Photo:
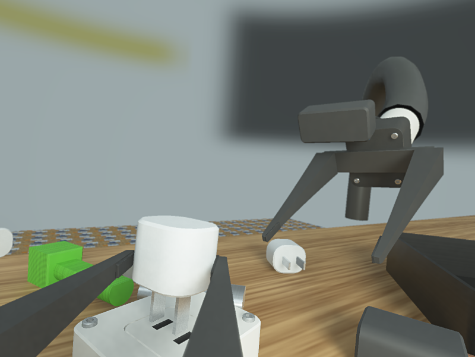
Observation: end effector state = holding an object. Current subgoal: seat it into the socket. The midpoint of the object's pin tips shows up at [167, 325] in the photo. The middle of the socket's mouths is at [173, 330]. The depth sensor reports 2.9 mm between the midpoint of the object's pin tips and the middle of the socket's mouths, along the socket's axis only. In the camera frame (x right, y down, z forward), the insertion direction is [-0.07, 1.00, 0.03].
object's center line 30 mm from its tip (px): [176, 245]
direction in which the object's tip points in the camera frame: [-0.11, 0.99, -0.01]
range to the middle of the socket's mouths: 12.5 cm
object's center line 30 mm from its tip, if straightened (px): [173, 246]
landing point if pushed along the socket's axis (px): [167, 333]

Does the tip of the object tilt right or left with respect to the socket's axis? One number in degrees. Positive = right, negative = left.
-2.4

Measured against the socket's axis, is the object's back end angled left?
no

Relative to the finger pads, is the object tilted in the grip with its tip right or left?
left

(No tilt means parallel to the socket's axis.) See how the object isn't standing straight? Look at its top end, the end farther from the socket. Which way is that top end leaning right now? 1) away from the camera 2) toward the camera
1

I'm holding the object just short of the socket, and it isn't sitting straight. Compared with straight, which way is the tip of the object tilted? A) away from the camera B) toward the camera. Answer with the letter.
B

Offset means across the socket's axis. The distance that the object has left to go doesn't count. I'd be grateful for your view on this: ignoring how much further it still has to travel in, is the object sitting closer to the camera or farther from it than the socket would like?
closer

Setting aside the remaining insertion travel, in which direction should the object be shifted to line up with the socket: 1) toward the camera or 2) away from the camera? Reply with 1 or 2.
2

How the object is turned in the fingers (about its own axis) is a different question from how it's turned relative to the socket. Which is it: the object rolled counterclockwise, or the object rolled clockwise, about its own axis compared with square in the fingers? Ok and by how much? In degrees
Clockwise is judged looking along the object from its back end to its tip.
clockwise, 31.8°
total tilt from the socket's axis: 3.2°
